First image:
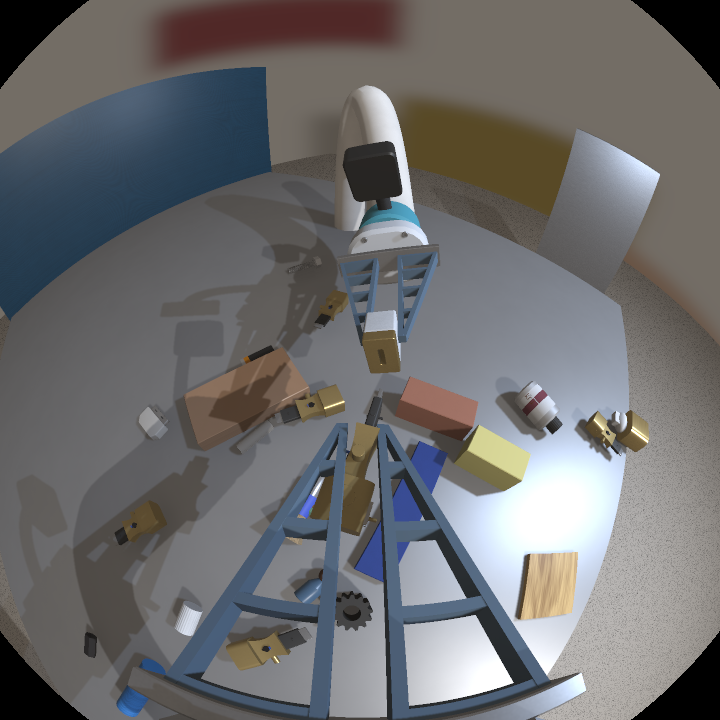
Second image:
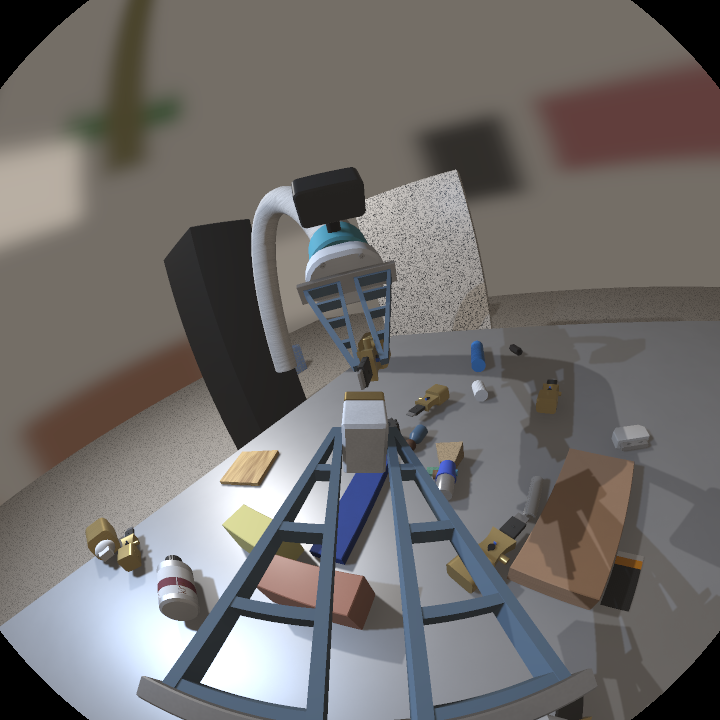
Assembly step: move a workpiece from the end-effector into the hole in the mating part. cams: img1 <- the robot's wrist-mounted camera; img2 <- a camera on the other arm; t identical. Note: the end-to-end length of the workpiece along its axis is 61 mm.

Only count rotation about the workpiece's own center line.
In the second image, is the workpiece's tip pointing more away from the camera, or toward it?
Toward

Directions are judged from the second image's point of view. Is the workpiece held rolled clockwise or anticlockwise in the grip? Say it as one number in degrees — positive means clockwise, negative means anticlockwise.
+1
